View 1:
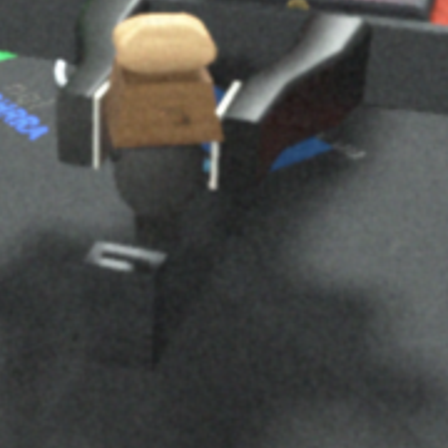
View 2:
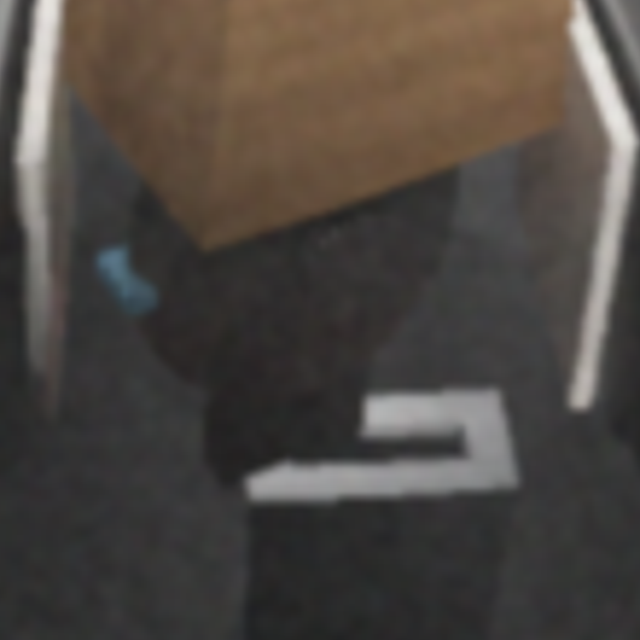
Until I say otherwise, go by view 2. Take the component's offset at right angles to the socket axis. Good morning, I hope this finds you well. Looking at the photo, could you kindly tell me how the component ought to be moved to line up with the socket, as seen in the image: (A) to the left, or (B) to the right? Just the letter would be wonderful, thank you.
B
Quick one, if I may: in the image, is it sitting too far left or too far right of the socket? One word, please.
left
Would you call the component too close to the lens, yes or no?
Yes
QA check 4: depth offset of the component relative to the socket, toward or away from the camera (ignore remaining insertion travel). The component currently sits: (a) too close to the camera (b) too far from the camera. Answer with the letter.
a
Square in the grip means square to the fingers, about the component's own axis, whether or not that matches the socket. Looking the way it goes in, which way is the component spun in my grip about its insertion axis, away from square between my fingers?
Counterclockwise
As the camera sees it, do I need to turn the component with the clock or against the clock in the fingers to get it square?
with
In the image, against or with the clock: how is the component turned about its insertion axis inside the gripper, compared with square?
against the clock
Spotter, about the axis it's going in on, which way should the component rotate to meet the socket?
Clockwise
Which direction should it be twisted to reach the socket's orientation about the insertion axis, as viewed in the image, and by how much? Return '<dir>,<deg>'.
clockwise,26
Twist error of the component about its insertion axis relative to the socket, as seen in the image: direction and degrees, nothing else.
counterclockwise 26°
